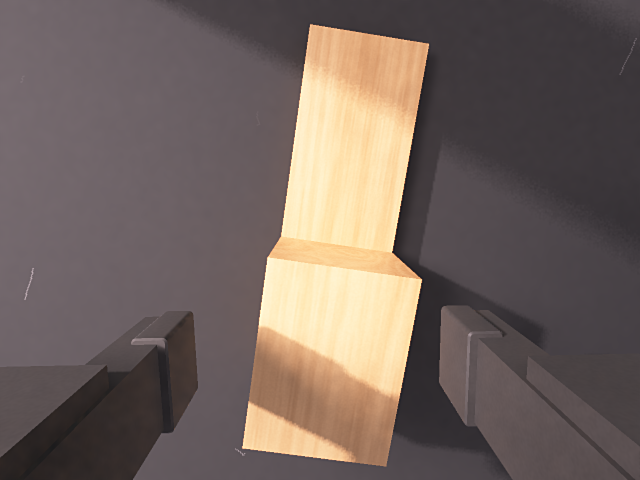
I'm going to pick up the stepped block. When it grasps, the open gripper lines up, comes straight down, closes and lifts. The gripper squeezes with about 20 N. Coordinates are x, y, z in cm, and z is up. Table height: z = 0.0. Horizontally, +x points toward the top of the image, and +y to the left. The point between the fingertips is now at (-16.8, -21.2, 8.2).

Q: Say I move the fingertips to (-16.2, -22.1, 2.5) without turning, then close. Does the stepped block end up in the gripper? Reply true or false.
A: true

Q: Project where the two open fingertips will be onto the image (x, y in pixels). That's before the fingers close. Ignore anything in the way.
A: (253, 284) and (419, 281)

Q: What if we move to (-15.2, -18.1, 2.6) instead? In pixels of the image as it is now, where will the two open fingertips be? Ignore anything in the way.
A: (163, 263) and (332, 260)

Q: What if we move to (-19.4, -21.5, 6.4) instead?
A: (224, 395) and (430, 391)

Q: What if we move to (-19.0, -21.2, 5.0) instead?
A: (223, 369) and (411, 365)

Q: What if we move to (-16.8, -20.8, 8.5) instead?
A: (179, 355) and (429, 349)

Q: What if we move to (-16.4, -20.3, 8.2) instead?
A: (166, 339) and (411, 334)

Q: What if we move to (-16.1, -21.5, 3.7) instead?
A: (235, 288) and (413, 284)

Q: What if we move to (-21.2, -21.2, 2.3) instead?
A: (238, 386) and (396, 382)
